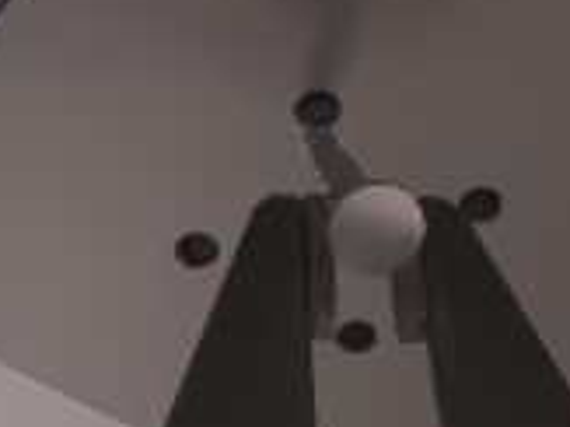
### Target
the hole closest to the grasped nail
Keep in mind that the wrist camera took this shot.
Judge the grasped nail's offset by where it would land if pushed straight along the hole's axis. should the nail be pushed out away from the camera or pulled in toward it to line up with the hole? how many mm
pulled in toward the camera, 1 mm
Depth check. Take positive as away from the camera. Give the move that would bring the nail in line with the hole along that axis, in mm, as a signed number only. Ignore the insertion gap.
-1
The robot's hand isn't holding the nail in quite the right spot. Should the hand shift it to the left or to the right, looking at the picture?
It should shift it to the right.
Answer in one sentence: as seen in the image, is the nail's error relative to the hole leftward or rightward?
Its error is leftward.
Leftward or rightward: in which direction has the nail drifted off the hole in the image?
Leftward
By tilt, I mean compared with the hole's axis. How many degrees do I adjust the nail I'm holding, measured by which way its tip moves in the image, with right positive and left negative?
9°
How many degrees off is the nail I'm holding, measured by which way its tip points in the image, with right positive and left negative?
-9°
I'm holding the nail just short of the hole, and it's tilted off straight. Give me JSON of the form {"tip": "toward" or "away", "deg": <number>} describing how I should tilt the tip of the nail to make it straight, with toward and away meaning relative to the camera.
{"tip": "toward", "deg": 13}
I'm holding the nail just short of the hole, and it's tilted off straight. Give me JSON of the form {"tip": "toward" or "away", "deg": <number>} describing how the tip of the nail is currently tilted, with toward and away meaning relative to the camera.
{"tip": "away", "deg": 13}
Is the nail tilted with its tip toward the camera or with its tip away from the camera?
It's tilted 13° with its tip away from the camera.
